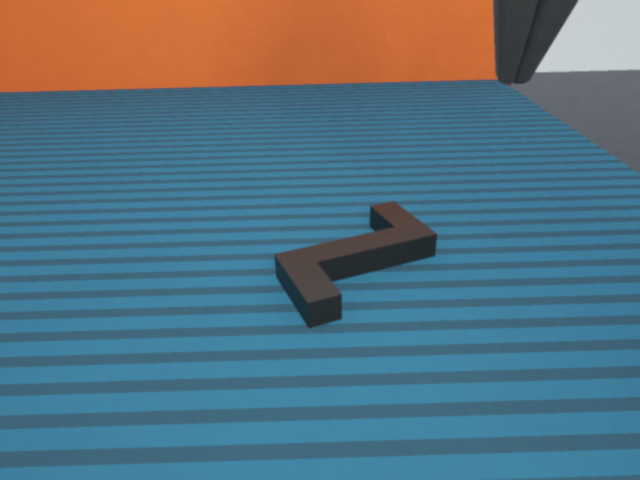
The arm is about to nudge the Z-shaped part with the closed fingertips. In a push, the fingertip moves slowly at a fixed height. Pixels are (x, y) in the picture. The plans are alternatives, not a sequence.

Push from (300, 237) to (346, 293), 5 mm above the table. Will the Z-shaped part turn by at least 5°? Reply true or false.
true

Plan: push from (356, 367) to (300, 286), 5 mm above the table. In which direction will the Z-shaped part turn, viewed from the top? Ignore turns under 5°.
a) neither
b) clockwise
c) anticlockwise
b

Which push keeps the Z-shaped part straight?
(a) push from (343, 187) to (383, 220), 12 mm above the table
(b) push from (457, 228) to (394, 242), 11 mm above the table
(b)
